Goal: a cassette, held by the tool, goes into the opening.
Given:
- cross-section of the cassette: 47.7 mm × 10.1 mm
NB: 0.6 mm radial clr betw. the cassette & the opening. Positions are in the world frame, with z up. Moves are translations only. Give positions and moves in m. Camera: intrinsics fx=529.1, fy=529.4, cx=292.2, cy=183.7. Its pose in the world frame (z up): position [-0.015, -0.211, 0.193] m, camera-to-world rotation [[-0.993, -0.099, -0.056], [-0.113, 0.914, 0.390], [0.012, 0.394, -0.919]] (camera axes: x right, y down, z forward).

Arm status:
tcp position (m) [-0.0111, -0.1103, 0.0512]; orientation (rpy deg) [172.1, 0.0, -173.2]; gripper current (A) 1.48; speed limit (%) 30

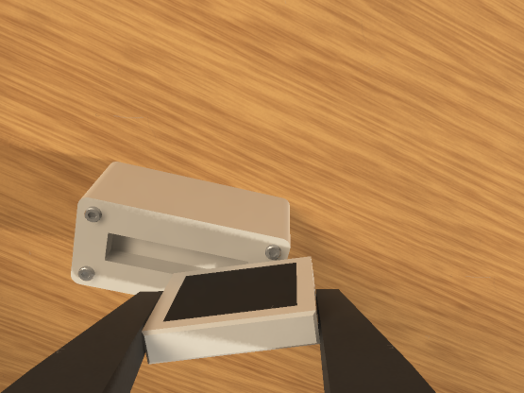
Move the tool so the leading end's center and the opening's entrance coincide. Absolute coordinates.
[0.0130, -0.1124, 0.0480]
